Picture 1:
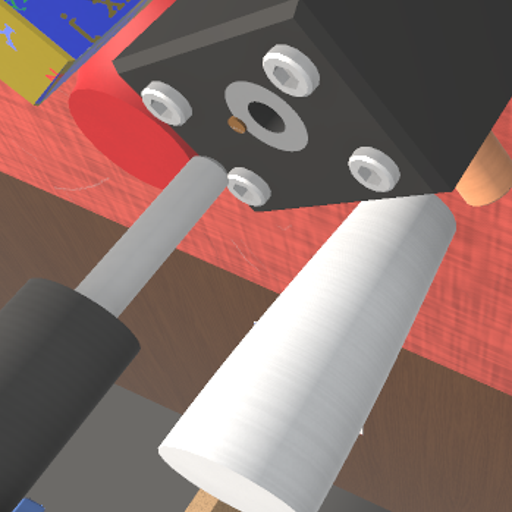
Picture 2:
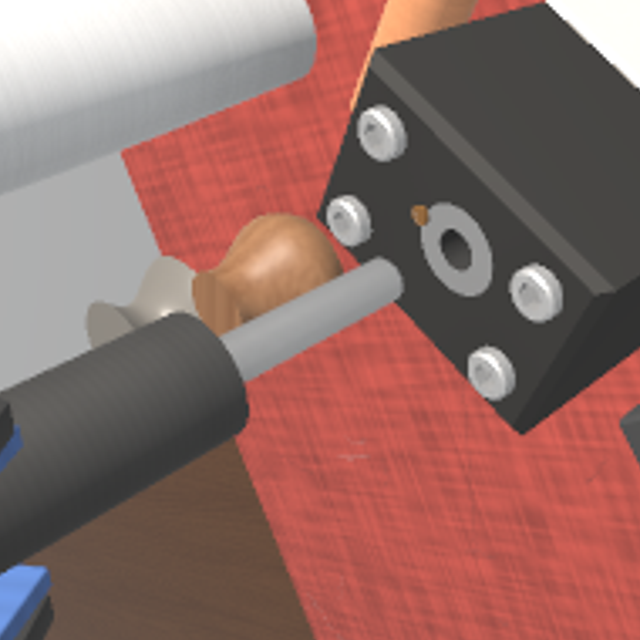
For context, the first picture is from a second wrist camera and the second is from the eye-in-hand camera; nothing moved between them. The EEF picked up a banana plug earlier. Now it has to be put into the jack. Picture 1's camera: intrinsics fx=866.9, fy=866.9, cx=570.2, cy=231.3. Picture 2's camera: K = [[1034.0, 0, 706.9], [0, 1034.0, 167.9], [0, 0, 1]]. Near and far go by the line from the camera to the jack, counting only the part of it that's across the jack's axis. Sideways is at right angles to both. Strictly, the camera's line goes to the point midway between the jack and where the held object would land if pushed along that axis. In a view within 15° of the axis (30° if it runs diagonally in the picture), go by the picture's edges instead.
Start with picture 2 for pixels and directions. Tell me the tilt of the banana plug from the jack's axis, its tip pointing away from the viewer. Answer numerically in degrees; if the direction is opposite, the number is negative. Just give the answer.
1

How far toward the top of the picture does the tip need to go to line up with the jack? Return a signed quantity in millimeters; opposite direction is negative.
-0.5

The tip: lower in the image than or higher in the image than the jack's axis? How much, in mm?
Higher, 0.5 mm

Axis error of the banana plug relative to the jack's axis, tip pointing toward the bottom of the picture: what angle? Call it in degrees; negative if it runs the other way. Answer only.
-1
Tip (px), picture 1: (213, 167)
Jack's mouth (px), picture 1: (266, 117)
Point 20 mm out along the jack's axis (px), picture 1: (137, 270)
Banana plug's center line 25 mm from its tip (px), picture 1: (23, 387)
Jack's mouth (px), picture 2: (456, 250)
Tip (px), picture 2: (391, 276)
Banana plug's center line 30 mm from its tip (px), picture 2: (33, 463)
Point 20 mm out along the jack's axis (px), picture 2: (268, 345)
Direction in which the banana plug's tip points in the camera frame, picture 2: [0.53, -0.32, 0.79]
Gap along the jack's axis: 7.8 mm
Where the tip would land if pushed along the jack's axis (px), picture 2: (456, 243)
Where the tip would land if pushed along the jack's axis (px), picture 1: (260, 112)

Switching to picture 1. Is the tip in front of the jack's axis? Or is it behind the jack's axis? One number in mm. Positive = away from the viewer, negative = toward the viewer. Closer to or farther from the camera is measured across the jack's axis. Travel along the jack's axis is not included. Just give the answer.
0.0
